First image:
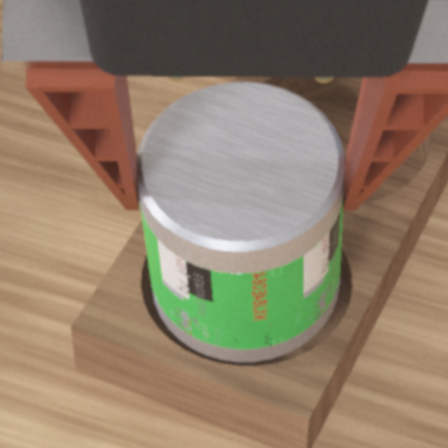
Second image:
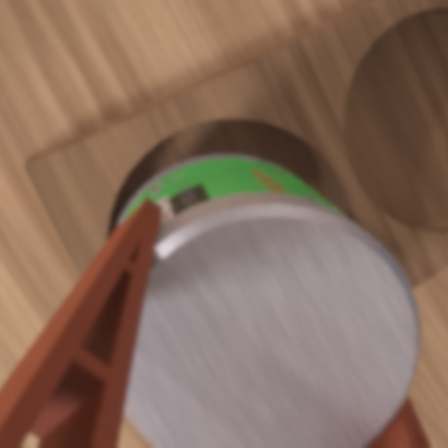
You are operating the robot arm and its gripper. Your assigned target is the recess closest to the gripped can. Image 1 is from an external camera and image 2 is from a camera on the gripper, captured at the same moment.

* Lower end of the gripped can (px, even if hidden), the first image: [245, 283]
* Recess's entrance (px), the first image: [246, 279]
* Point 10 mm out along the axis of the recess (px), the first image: [247, 261]
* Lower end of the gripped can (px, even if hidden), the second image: [225, 261]
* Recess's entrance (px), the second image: [235, 242]
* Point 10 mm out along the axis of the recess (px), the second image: [243, 249]
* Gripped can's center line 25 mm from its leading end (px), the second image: [238, 289]
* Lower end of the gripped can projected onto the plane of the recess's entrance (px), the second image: [221, 257]
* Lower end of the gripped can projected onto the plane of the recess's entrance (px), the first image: [245, 293]
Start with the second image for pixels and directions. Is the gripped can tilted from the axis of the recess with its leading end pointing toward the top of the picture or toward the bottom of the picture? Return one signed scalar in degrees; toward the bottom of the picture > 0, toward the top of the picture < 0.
-3.5
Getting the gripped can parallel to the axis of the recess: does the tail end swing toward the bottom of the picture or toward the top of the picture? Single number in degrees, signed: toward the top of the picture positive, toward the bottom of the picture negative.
3.5
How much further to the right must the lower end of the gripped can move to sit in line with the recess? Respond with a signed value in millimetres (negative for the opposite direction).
4.1
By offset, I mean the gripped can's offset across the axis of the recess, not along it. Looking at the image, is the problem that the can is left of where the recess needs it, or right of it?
It's left of it.
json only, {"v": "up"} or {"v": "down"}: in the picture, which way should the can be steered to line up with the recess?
{"v": "up"}
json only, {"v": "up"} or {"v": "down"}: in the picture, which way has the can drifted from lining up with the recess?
{"v": "down"}
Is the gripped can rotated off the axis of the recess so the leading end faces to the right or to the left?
Right
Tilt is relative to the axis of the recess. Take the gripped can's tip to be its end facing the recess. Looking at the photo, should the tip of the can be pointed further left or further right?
It should be pointed further left.
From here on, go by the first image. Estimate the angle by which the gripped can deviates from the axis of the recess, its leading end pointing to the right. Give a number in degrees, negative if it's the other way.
2.2
